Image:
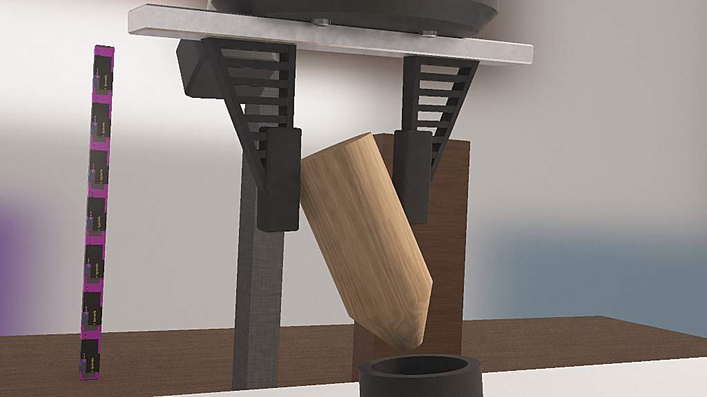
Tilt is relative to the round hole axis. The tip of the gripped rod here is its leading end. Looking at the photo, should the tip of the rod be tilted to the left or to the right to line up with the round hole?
To the left.
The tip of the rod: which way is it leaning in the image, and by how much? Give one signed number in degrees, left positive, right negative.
-19°
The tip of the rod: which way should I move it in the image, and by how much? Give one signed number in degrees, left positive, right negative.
19°
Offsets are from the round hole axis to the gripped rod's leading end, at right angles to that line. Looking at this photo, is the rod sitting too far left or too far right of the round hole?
It's sitting too far left.
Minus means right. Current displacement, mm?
2 mm
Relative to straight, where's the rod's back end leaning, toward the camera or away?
It's leaning toward the camera.
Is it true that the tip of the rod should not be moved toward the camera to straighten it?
No
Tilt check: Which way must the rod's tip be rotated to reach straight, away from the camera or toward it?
The tip must be rotated 12° toward the camera.
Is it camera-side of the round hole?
No.
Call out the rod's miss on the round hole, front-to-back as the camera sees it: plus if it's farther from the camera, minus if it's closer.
+4 mm
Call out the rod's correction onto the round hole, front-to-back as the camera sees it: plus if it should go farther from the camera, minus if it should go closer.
-4 mm
